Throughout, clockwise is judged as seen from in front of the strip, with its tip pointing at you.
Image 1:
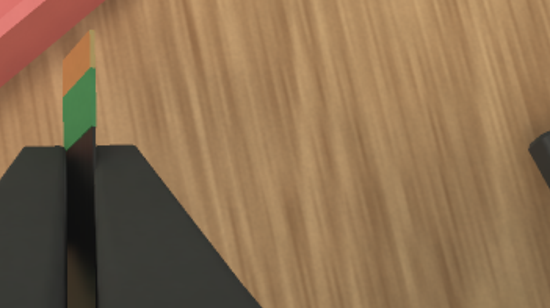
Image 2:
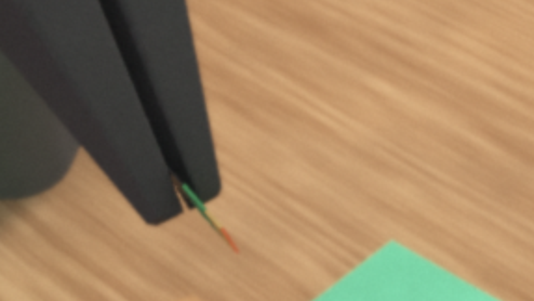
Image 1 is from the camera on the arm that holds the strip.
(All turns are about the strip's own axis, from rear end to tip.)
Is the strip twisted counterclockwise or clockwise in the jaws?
counterclockwise

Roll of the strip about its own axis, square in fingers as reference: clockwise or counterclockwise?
counterclockwise
